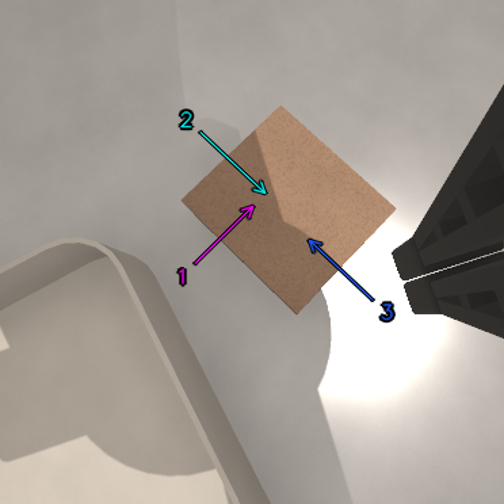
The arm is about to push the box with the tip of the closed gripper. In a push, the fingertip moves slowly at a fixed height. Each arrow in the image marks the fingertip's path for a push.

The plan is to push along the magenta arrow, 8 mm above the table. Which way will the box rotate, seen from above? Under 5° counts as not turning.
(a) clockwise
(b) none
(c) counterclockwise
a
